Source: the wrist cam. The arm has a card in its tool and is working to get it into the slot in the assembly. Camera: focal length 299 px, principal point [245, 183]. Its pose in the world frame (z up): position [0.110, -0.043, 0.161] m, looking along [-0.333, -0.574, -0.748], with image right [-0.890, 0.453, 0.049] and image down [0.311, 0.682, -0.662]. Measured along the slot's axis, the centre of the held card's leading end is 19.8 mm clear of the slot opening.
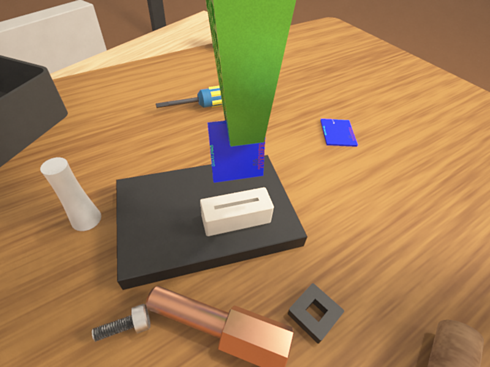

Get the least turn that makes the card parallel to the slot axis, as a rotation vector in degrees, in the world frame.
[-5, -1, 0]

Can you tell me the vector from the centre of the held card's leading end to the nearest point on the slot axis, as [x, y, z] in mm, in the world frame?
[0.1, 0.0, 0.0]

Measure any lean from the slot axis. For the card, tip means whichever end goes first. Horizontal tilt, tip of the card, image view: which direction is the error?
Right

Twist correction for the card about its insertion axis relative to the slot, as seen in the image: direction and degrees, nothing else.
counterclockwise 5°

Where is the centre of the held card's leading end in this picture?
[238, 178]

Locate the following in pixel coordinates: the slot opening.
[236, 203]

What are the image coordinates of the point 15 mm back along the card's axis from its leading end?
[237, 153]

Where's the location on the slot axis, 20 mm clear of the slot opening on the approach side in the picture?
[238, 177]

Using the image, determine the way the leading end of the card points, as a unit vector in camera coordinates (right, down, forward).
[0.00, 0.72, 0.70]

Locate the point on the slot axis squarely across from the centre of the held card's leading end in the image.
[238, 178]

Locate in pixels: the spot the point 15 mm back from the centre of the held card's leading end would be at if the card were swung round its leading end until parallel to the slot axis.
[239, 155]

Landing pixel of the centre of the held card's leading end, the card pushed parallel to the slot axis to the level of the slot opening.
[237, 203]
